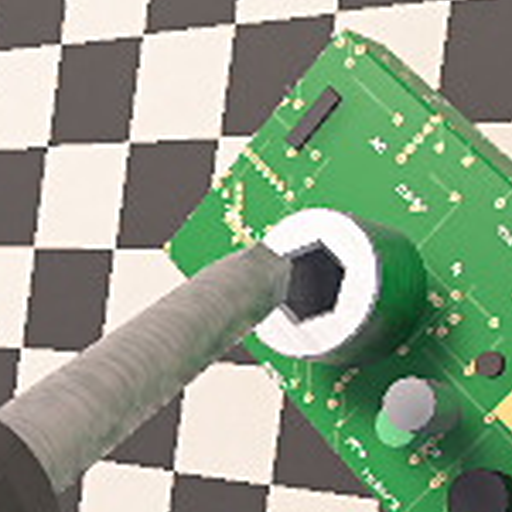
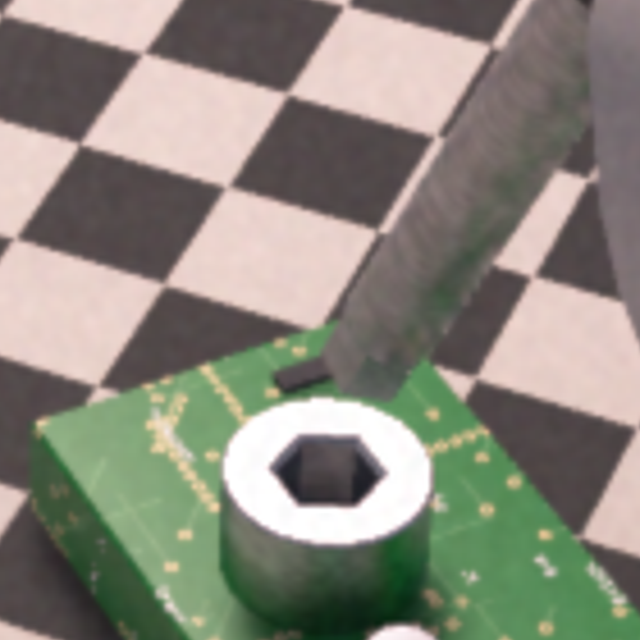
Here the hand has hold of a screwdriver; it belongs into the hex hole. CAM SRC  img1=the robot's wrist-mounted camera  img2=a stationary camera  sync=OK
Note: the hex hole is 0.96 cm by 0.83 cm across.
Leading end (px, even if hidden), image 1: (257, 276)
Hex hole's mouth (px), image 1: (307, 283)
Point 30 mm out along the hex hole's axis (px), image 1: (159, 247)
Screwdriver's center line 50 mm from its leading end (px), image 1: (112, 387)
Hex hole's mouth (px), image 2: (327, 470)
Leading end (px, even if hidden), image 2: (367, 361)
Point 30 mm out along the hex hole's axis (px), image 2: (341, 218)
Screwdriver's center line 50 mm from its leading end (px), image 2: (517, 129)
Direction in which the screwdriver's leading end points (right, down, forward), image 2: [-0.11, 0.44, 0.89]
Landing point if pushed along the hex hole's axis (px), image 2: (359, 490)
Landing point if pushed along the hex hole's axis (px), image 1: (331, 294)
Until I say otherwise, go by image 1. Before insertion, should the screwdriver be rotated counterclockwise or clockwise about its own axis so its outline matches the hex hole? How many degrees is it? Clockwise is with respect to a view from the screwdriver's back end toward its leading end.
Clockwise, 1°
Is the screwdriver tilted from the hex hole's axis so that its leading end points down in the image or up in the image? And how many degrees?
Up, 15°
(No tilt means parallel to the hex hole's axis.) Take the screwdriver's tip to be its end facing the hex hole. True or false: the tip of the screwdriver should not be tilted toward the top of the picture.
True
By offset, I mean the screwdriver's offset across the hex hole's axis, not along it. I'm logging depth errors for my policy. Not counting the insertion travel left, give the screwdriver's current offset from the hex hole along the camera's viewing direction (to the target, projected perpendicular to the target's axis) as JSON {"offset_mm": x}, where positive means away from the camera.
{"offset_mm": -3.7}
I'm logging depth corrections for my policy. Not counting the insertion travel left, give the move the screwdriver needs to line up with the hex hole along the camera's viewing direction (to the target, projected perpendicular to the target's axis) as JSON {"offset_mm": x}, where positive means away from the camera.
{"offset_mm": 3.7}
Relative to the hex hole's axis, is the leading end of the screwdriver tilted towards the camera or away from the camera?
Away
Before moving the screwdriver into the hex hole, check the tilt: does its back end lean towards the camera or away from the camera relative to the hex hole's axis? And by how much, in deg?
Towards, 23°
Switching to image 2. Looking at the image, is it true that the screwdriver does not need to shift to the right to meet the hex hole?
Yes
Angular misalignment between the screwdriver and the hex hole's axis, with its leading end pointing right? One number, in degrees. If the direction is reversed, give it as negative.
-12
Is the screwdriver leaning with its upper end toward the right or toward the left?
Its upper end is leaning toward the right.
